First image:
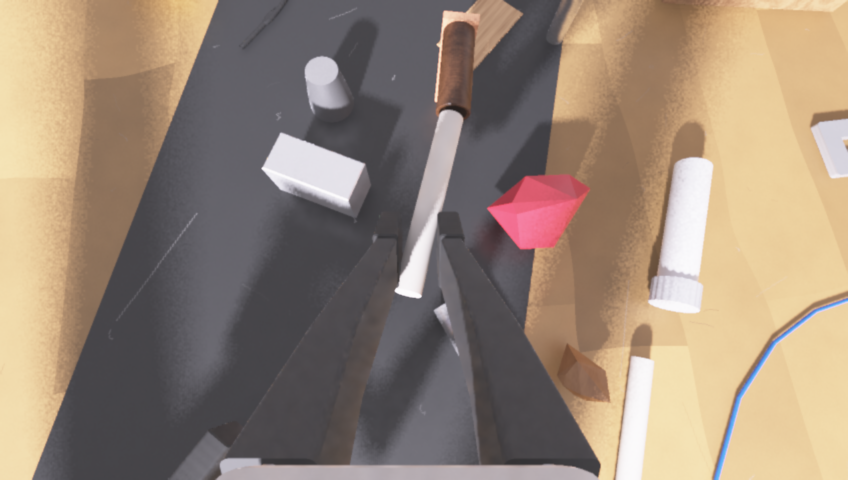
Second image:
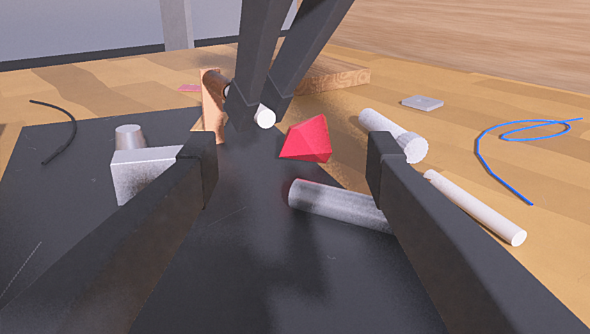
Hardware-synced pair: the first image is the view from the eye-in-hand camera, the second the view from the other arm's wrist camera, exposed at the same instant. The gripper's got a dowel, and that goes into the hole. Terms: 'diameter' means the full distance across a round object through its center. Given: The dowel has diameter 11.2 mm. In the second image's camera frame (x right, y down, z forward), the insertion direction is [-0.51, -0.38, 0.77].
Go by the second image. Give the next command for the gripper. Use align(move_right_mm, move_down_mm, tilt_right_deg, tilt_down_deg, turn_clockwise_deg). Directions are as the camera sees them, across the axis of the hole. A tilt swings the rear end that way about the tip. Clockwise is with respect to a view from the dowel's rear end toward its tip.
align(0.7, 1.1, 8, 5, 0)
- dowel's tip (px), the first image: (451, 118)
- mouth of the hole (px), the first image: (453, 113)
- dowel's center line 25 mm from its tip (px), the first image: (439, 164)
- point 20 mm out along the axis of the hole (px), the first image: (450, 152)
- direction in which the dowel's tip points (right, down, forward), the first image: [0.23, -0.92, 0.31]
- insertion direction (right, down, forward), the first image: [0.09, -0.97, 0.24]
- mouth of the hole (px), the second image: (231, 92)
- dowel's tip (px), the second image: (231, 92)
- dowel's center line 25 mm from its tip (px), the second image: (240, 98)
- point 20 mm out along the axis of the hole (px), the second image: (241, 99)
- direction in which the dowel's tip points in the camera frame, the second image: [-0.38, -0.33, 0.87]
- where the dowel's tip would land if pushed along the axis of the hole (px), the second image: (230, 91)
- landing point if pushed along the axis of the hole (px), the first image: (451, 112)
